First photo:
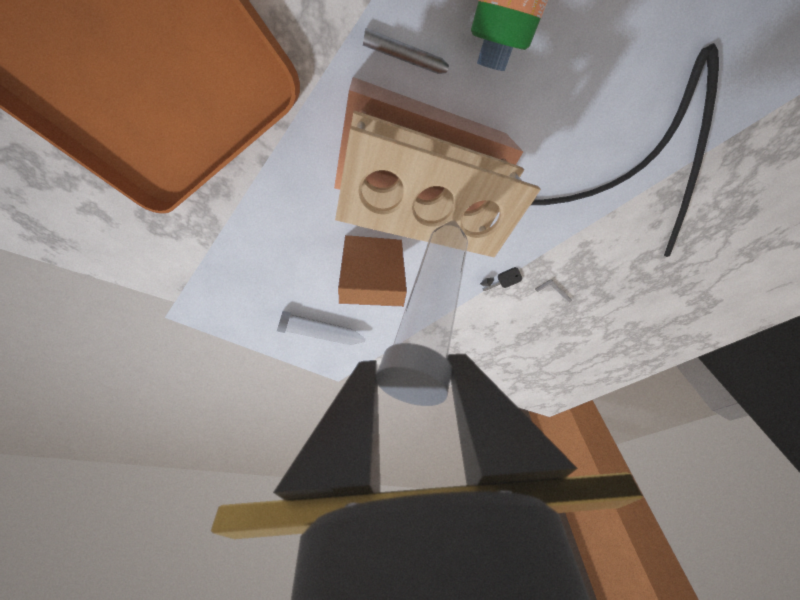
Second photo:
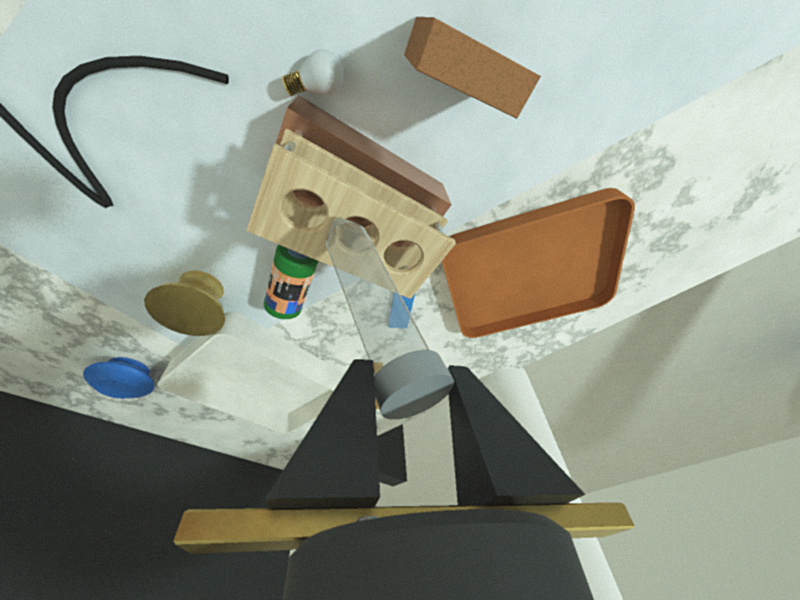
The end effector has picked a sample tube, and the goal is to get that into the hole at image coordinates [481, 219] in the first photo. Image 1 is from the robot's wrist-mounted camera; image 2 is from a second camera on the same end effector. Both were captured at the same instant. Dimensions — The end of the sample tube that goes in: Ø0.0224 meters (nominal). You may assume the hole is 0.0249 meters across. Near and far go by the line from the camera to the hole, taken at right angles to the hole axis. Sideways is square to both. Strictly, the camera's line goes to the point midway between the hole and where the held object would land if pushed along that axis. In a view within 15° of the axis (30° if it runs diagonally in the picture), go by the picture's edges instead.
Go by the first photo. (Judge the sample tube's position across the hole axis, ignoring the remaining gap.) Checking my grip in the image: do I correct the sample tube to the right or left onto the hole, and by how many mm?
Right, 17 mm

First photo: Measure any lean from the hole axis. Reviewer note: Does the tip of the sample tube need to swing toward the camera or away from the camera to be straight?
The tip needs to swing 9° toward the camera.

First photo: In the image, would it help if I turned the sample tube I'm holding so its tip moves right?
No

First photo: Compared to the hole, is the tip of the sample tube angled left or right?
Right.
